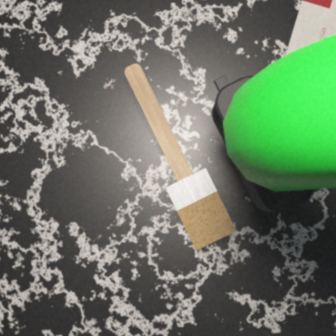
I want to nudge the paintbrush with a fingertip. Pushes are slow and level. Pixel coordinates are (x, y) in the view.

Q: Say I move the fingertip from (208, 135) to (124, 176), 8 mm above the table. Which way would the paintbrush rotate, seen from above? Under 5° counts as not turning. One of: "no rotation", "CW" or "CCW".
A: CCW
